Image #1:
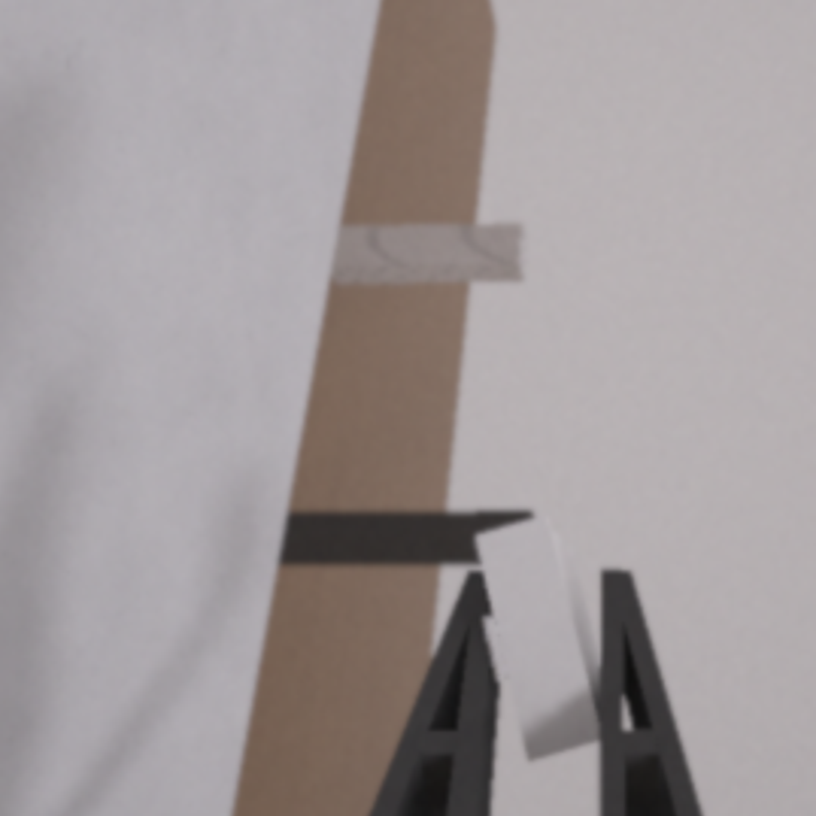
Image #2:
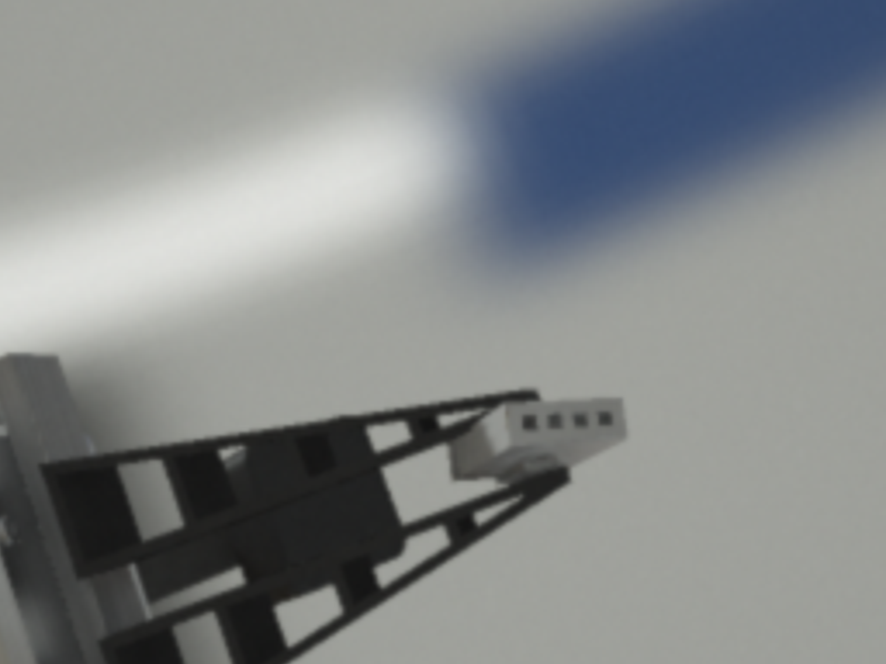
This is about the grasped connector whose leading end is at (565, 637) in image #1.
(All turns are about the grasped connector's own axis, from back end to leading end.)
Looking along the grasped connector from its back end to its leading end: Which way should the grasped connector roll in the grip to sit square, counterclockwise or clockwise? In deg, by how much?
clockwise, 16 deg
